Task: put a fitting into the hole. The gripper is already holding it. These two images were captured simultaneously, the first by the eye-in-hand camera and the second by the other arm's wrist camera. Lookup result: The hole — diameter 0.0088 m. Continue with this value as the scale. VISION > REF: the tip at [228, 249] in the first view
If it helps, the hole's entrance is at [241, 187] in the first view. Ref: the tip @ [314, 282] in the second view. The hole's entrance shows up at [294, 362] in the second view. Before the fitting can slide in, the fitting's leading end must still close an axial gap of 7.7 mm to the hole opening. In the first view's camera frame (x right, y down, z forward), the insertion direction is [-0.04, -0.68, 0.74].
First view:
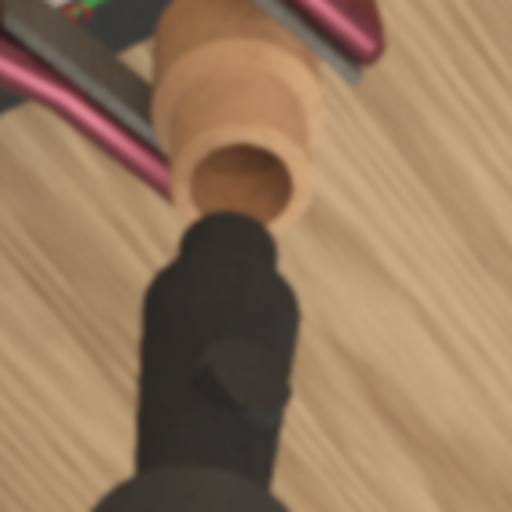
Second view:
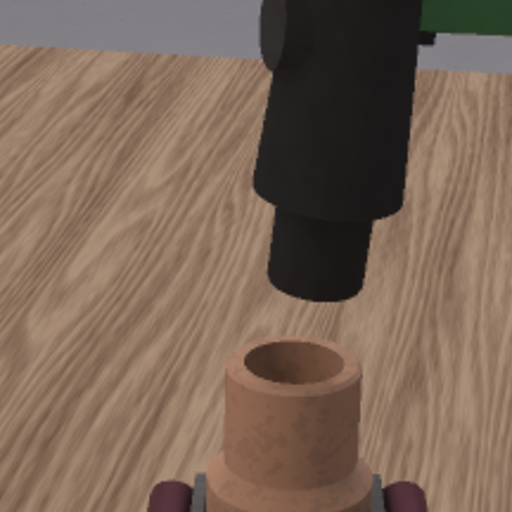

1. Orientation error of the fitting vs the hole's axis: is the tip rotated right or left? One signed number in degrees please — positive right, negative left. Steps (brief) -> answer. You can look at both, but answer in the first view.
Tip at [228, 249]
20 mm back along its center line: [210, 408]
If it were straight, that would be at [233, 400]
The difference has a component of 23.3 px left
At about 13.08 px/mm, that's 23.3 / 13.08 = 1.8 mm
Its tail end leans asin(1.8 / 20) = 5° that way, so its tip points right
Answer: 5
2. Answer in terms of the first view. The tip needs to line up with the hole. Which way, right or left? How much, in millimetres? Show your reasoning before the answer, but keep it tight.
Tip at [228, 249], hole at [241, 187]
Gap along the axis ≈ 7.7 mm
Pushed straight in, it lands at [226, 196]
Its miss has a component of 14.8 px left
Scale that way ≈ 11.91 px/mm
Offset = 14.8 / 11.91 = 1.2 mm
Answer: 1.2 mm right
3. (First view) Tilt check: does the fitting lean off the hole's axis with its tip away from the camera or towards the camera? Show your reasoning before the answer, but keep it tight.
Tip at [228, 249]
20 mm back along its center line: [210, 408]
If it were straight, that would be at [233, 400]
The difference has a component of 8.2 px away from the camera
At about 10.33 px/mm, that's 8.2 / 10.33 = 0.8 mm
Its tail end leans asin(0.8 / 20) = 2° that way, so its tip points towards the camera
Answer: towards
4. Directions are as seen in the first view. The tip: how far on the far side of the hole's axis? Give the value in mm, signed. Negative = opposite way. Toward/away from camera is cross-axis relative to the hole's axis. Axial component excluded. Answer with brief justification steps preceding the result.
The first view: tip at [228, 249], hole at [241, 187]
The second view: tip at [314, 282], hole at [294, 362]
Let g be the gap along the axis, d the offset away from the first view's camera, and s the offset to the right in the first view
s ≈ -1.2 mm
In the first view it looks 5.0 mm out along the axis: 0.55 g + 0.83 d = 5.0
In the second view it looks 6.9 mm out along the axis: 0.9 g + 0.32 d + 0.28 s = 6.9
Solving: g = 7.7 mm, d = 0.9 mm
Answer: 0.9
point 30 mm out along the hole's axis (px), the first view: [250, 409]
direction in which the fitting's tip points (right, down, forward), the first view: [0.05, -0.70, 0.71]
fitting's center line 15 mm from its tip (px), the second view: [338, 118]
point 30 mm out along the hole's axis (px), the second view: [306, 28]
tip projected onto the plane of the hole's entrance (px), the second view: [311, 363]
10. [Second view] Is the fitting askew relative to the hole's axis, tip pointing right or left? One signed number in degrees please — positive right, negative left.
-5
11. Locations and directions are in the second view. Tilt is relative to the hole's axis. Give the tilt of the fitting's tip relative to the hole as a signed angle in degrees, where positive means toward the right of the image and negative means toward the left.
-5°
